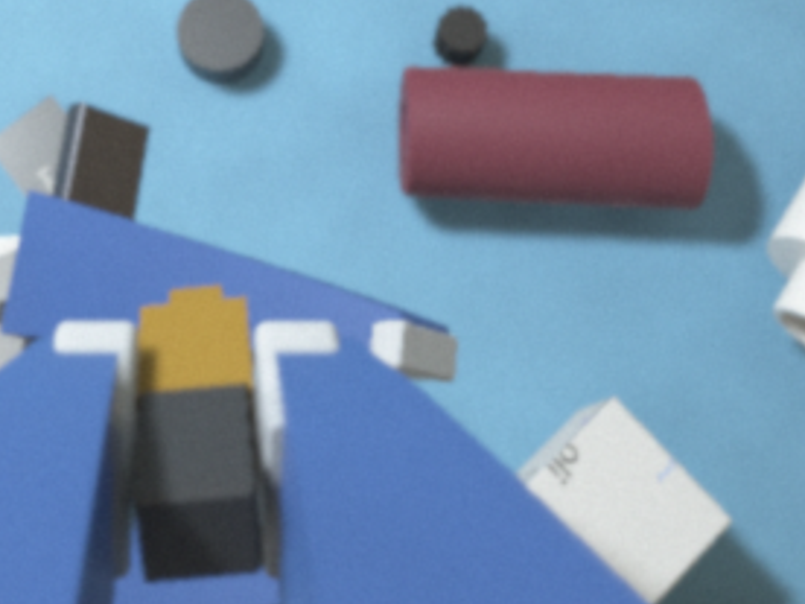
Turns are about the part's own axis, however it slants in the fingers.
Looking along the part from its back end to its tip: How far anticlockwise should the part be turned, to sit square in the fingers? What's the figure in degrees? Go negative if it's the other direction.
-6
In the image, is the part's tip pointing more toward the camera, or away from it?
Away
